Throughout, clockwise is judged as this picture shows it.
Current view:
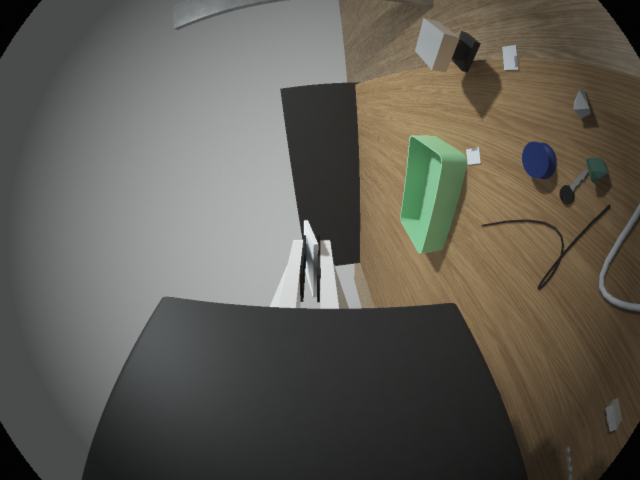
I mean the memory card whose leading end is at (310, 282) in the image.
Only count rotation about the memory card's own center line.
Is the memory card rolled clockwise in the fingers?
No
